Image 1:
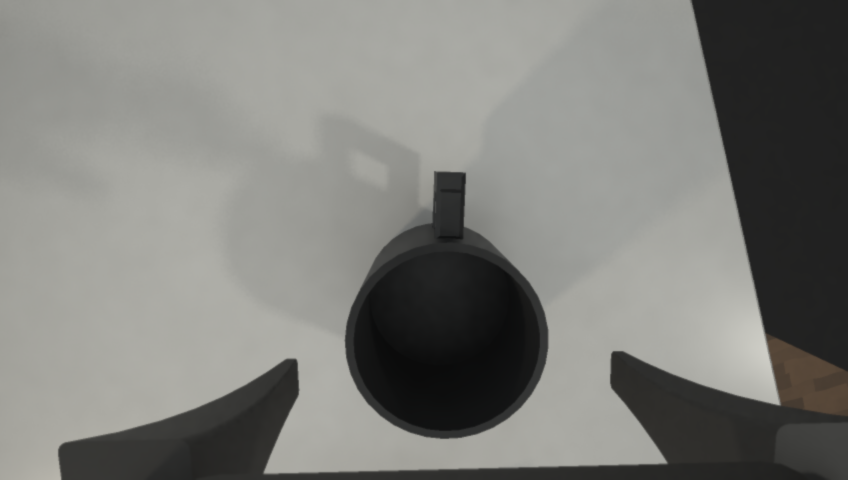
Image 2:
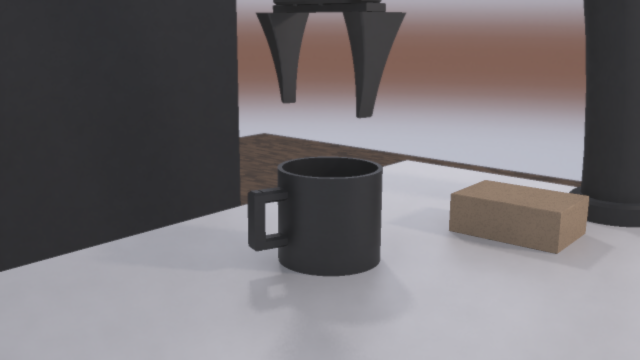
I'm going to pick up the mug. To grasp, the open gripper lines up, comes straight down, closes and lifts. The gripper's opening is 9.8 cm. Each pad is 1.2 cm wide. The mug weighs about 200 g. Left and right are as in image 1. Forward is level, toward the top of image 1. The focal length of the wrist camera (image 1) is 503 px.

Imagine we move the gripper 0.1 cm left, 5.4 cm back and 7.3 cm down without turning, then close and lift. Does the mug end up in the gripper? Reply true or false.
false

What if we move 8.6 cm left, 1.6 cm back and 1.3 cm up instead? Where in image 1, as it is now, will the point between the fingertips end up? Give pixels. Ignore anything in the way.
[161, 444]

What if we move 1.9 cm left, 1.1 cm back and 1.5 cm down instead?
[395, 387]

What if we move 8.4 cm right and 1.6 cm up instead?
[753, 393]

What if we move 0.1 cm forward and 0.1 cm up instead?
[455, 370]

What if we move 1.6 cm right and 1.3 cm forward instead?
[505, 332]

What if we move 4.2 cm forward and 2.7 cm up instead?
[463, 254]

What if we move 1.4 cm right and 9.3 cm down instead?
[469, 297]

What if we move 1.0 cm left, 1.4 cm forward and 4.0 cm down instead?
[421, 296]
